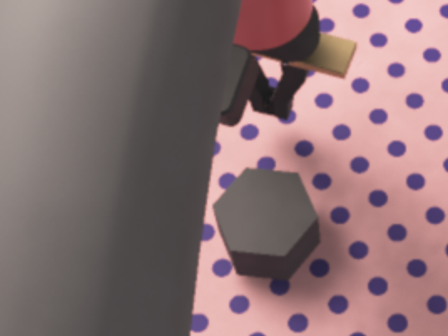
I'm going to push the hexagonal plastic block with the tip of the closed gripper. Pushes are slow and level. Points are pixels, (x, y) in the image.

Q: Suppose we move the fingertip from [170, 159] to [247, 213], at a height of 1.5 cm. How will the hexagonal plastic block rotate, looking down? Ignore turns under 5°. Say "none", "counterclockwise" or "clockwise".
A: none
